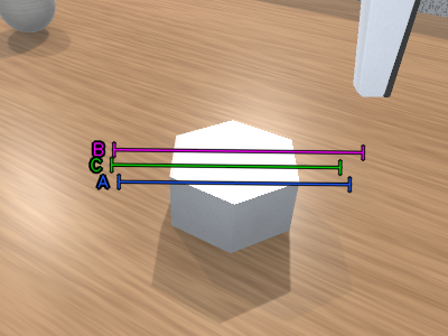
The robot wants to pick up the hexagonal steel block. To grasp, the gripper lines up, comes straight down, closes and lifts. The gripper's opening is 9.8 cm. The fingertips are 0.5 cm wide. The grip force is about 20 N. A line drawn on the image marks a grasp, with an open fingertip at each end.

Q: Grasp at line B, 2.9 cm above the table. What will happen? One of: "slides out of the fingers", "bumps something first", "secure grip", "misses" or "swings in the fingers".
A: misses
